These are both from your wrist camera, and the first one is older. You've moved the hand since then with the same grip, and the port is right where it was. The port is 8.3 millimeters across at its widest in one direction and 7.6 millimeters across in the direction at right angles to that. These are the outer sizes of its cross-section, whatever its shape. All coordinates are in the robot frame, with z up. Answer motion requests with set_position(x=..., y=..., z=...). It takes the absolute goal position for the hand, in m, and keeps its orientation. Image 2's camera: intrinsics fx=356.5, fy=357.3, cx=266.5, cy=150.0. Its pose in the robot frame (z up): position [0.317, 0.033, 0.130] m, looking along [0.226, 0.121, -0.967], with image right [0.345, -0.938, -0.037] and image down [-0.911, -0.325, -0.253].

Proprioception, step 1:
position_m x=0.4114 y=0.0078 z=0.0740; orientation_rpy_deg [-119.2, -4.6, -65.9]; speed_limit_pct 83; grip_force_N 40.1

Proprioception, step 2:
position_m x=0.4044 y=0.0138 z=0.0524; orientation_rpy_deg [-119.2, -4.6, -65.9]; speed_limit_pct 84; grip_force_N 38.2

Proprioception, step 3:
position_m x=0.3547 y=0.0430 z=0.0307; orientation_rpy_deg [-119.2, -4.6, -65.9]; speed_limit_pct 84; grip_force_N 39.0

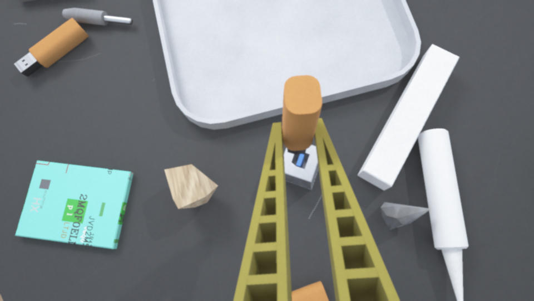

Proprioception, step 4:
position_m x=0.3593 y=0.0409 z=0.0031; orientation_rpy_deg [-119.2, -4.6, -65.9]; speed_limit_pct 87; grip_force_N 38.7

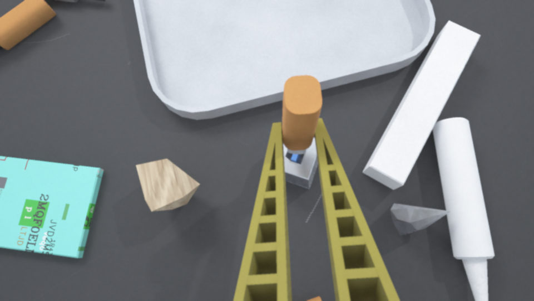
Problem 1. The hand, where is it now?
x=0.3593 y=0.0409 z=0.0031
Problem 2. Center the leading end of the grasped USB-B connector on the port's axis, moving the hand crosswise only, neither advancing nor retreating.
set_position(x=0.3582, y=0.0409, z=0.0031)
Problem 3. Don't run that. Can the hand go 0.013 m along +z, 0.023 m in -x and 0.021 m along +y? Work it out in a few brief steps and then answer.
Now at x=0.3593 y=0.0409 z=0.0031
Move by x=-0.0230 y=0.0210 z=0.0130
x: 0.3593 - 0.0230 = 0.3363
y: 0.0409 + 0.0210 = 0.0619
z: 0.0031 + 0.0130 = 0.0161
So: set_position(x=0.3363, y=0.0619, z=0.0161)
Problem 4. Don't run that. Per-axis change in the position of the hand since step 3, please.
x=0.0046 y=-0.0021 z=-0.0276
